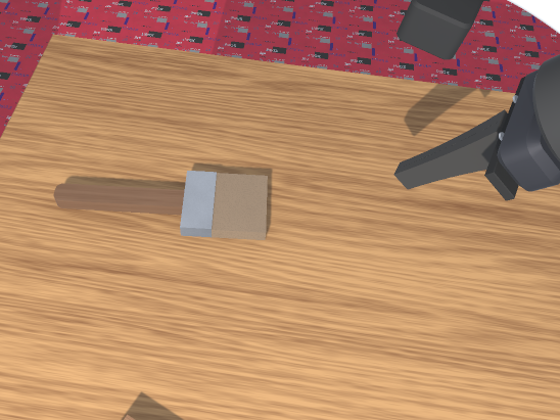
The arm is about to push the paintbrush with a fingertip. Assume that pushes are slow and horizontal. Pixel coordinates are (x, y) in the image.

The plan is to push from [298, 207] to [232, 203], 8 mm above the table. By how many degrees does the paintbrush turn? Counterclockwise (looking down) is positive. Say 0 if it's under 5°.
0
